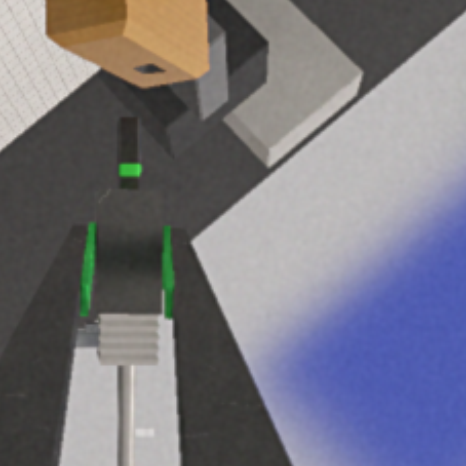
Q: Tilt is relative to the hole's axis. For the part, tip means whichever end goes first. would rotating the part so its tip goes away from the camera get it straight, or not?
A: yes
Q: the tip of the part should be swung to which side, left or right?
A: left
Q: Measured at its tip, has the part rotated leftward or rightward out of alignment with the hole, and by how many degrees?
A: Rightward, 3°
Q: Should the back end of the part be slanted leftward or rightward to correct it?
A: It should be slanted rightward.
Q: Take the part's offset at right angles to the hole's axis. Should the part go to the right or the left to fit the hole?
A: It should go to the right.
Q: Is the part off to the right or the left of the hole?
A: It's off to the left.
